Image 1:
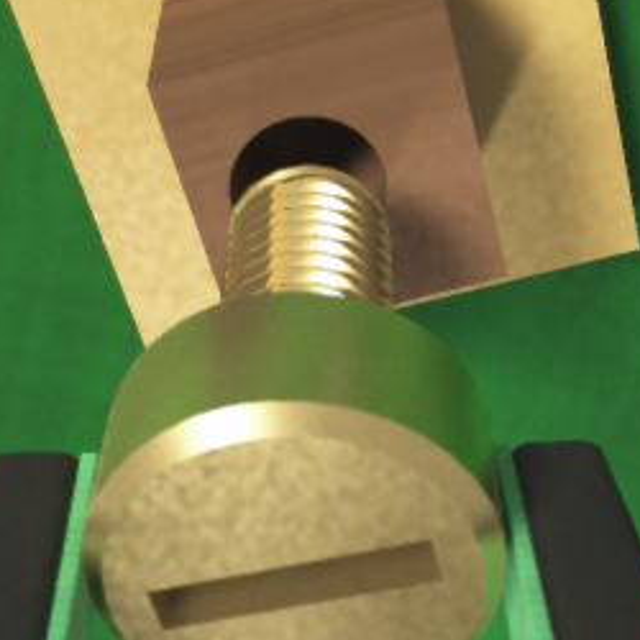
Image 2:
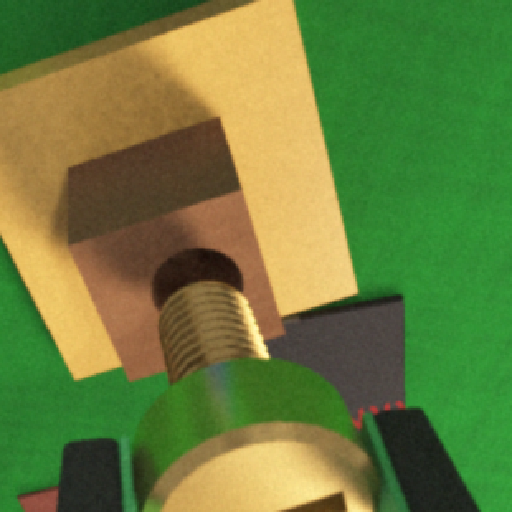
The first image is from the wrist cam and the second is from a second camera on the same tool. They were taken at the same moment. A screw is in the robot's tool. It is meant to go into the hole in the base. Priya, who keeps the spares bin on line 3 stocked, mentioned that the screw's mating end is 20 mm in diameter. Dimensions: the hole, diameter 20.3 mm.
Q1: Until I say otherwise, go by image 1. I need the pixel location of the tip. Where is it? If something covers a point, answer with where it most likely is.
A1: (310, 233)

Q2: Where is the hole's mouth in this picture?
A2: (308, 189)

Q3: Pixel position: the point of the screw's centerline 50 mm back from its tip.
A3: (297, 505)

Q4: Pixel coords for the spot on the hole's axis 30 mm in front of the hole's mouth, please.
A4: (313, 307)

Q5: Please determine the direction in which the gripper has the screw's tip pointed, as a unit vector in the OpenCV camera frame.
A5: [0.03, -0.59, 0.80]

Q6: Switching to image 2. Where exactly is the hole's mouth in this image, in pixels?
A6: (197, 288)

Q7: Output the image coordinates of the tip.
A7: (203, 320)

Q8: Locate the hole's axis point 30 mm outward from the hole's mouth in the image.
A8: (214, 374)

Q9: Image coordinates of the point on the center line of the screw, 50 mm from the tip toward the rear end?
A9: (251, 481)

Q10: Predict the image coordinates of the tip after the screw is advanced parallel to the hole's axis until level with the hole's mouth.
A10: (197, 288)

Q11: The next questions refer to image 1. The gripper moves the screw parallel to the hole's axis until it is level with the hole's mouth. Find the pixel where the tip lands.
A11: (308, 190)

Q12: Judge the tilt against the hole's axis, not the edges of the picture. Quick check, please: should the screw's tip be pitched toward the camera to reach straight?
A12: No

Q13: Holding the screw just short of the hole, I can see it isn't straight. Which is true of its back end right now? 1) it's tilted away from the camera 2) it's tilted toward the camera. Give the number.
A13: 1

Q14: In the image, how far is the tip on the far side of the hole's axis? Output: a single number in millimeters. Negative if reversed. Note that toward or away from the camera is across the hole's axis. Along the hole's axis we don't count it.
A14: 0

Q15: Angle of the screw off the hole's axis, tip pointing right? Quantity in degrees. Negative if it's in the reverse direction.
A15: +3

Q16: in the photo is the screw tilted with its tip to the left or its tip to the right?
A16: right

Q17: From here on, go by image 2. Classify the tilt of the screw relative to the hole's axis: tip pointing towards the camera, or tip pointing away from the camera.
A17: away

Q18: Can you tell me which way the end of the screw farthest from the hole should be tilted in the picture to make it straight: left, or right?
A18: Left

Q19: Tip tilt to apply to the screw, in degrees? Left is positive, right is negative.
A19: -3°
